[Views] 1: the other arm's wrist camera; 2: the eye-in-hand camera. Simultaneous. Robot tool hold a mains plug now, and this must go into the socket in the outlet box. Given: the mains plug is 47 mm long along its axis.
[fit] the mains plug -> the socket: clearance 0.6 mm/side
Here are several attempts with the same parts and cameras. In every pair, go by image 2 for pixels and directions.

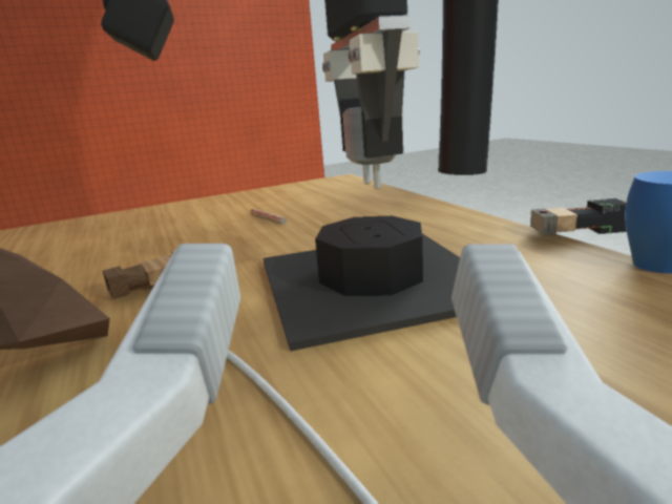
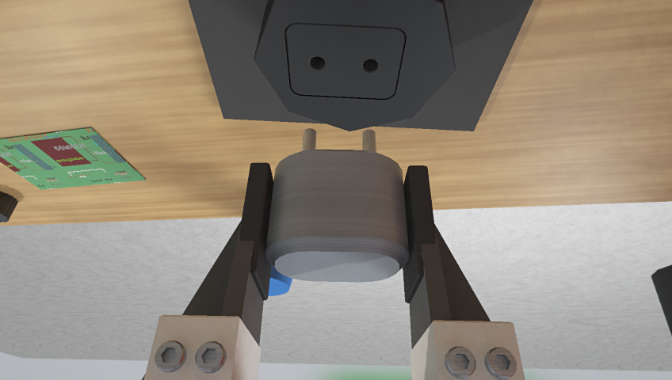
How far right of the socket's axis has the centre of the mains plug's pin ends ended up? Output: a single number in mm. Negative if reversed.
-0.3
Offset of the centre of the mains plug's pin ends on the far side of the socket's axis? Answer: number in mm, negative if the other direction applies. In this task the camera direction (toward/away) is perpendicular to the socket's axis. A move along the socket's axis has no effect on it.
+2.4
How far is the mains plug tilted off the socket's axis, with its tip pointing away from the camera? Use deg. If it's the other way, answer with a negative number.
0
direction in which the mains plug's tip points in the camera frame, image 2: [0.02, -0.84, 0.54]
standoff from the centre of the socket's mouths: 29.5 mm

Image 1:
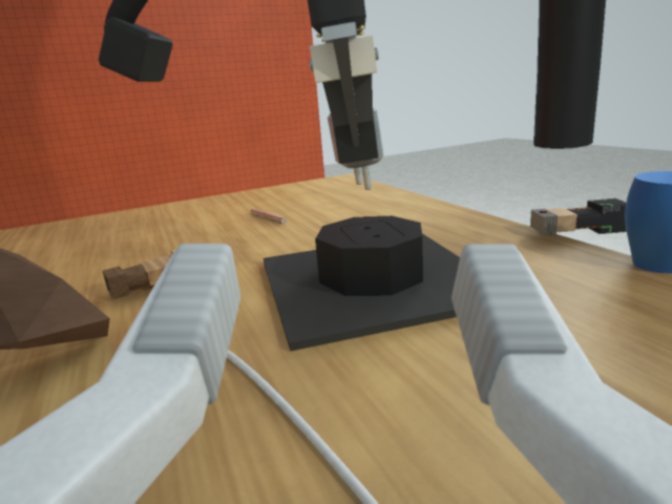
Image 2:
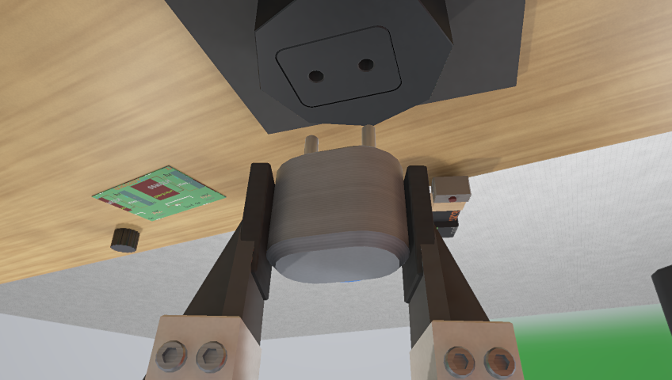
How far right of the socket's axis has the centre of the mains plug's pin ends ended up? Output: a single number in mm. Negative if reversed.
-0.7
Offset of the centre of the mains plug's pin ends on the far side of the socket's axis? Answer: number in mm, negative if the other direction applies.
-2.8
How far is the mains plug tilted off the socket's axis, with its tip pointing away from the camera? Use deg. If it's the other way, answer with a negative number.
+6
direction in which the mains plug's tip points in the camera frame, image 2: [0.02, -0.83, 0.56]
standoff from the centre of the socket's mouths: 29.6 mm

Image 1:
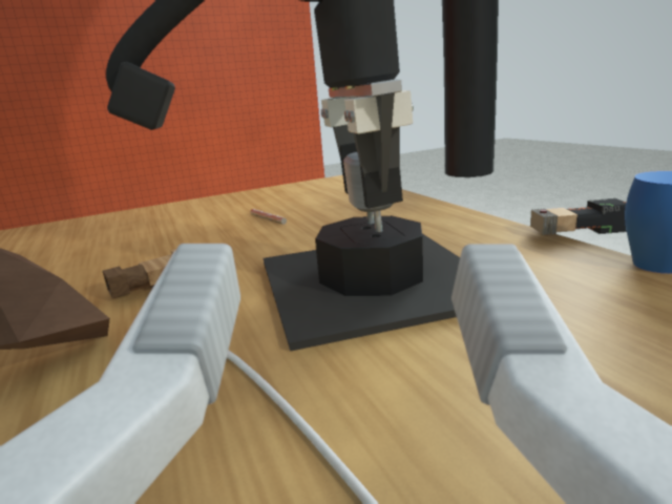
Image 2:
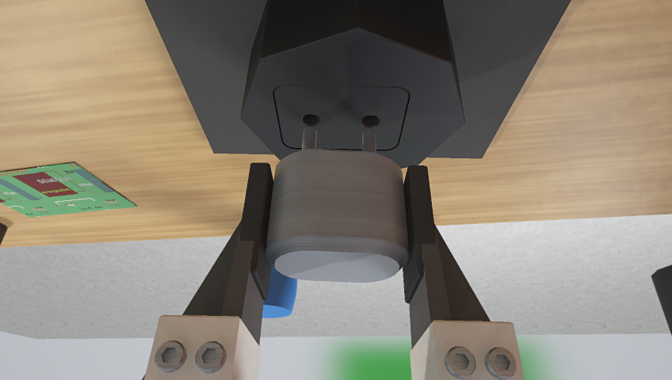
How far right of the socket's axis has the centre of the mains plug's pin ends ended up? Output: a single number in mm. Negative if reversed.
-0.4
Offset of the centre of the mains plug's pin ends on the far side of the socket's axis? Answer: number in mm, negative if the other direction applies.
+2.7
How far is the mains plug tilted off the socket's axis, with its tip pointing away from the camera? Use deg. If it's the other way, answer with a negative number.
+4
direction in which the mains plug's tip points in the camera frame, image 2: [0.02, -0.84, 0.54]
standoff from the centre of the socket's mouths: 2.4 mm
